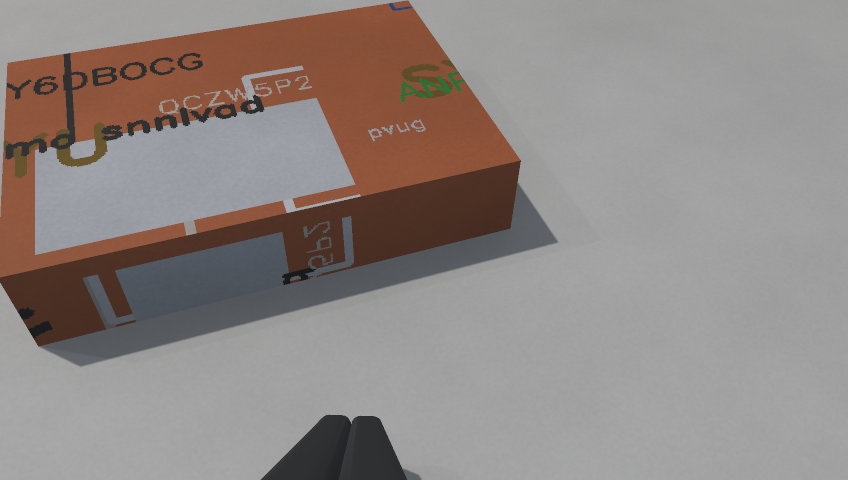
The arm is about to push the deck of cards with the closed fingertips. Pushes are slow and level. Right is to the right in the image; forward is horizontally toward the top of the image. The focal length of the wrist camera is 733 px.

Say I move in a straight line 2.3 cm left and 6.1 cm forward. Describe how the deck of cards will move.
It slides along with almost no turn.
